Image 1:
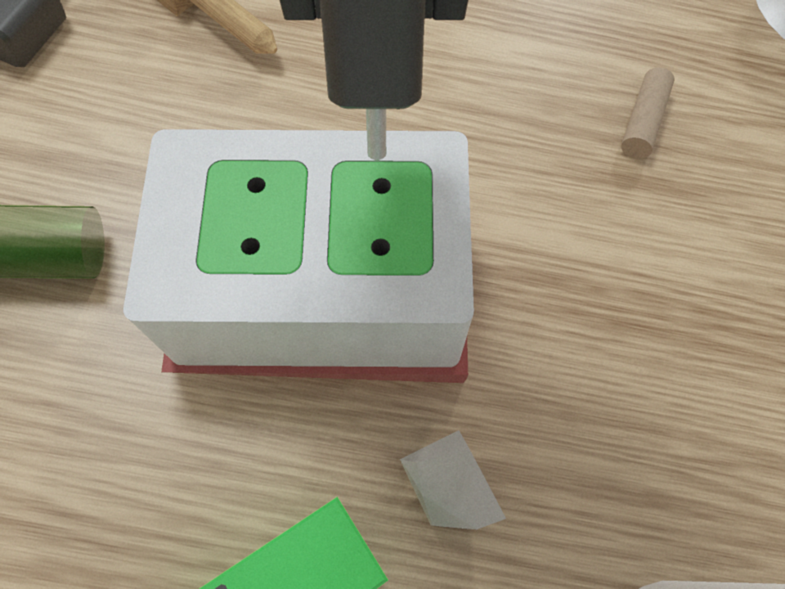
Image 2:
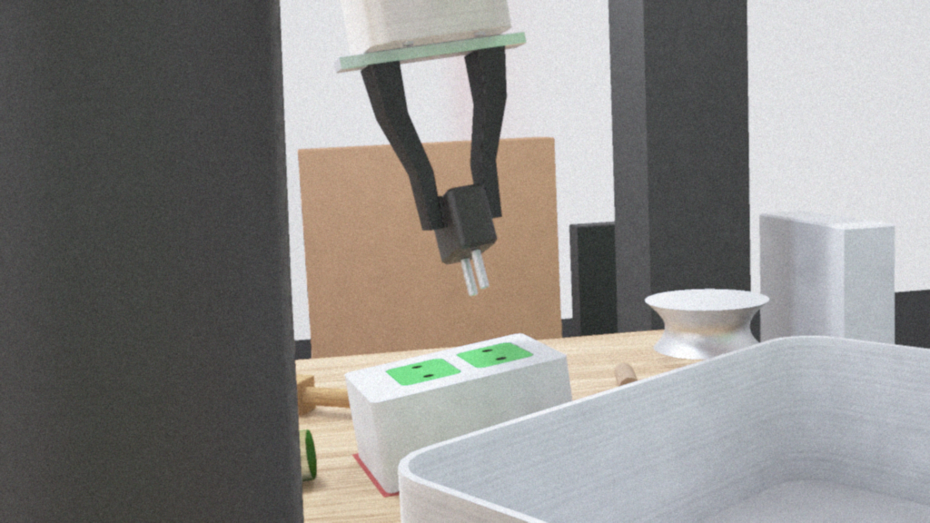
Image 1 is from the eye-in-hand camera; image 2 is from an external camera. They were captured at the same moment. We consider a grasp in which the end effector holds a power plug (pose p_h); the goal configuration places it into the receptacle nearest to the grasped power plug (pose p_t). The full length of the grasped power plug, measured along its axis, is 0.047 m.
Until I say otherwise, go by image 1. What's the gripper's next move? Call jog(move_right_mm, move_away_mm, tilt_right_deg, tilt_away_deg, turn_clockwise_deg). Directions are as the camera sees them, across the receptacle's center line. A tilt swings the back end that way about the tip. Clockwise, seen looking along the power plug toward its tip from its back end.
jog(0.0, -6.9, -1, -18, 0)

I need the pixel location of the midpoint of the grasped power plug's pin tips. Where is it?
(377, 130)

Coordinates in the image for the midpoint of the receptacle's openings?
(381, 215)

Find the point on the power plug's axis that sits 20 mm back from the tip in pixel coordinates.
(376, 53)

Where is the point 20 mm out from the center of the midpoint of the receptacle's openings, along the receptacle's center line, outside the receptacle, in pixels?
(379, 176)

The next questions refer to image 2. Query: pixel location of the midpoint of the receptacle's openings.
(494, 354)

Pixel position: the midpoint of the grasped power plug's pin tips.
(479, 291)

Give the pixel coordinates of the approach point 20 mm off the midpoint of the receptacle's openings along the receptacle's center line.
(487, 313)

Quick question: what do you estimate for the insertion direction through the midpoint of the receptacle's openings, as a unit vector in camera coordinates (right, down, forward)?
[0.15, 0.98, 0.16]

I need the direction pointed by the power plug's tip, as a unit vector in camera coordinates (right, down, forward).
[0.24, 0.96, -0.15]

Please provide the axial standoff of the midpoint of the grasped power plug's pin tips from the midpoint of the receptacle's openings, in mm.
29.3

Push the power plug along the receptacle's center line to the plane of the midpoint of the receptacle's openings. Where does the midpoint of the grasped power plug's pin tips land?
(488, 351)

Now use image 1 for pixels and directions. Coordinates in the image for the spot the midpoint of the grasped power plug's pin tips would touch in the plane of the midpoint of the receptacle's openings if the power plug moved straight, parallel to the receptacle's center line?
(380, 193)

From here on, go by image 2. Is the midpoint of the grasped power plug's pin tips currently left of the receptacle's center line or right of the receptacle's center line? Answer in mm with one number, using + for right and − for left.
-2.4

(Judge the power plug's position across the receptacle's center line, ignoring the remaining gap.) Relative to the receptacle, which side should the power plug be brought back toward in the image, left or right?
Right

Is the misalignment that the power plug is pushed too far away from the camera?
Yes

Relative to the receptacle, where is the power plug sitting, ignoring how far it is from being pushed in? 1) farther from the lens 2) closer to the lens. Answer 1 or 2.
1
